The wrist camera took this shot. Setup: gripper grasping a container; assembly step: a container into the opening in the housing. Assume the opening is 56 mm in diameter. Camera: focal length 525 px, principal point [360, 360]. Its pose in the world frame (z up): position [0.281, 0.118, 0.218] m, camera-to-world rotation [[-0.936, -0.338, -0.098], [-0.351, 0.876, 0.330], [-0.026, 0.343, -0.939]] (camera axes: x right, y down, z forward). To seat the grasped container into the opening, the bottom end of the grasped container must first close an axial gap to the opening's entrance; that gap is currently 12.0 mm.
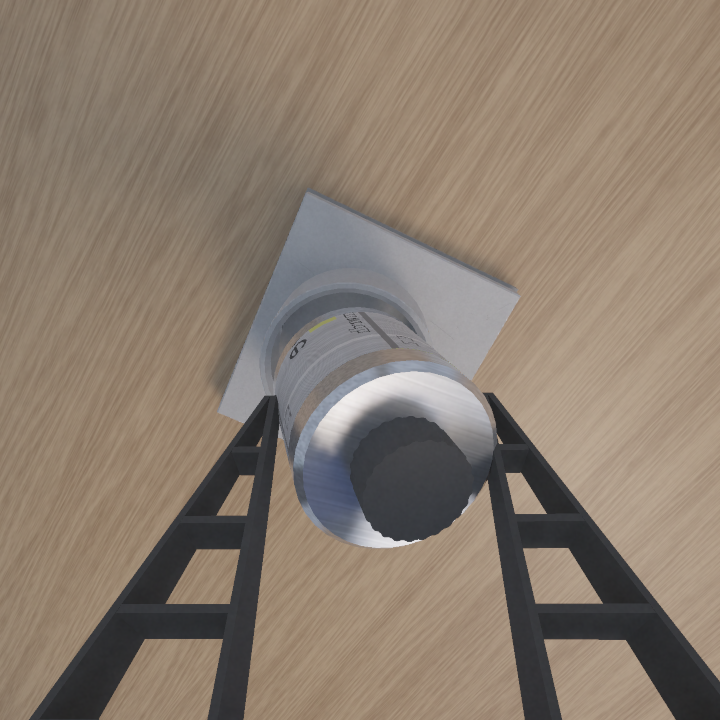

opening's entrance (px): [347, 370]
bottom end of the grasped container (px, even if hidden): [351, 381]
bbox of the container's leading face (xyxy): [278, 311, 419, 445]
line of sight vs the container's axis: 25.9 degrees
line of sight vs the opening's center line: 21.4 degrees
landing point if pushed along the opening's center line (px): [352, 368]
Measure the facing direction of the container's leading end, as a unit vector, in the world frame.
[0.25, 0.09, -0.96]
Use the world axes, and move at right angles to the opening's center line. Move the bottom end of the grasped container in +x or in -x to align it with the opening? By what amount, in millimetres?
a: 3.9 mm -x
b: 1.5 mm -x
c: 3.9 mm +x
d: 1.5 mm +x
d
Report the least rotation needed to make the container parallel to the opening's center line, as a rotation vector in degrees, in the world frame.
[-5, 15, 0]
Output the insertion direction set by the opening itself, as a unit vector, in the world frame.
[0.00, 0.00, -1.00]
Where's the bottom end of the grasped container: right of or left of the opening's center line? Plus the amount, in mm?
1.7 mm right
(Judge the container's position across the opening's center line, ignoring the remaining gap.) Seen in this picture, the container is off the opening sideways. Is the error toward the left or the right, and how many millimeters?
Toward the right, 1.7 mm
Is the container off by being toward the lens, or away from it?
Toward the lens, 0.7 mm.
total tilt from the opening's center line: 15.6 degrees
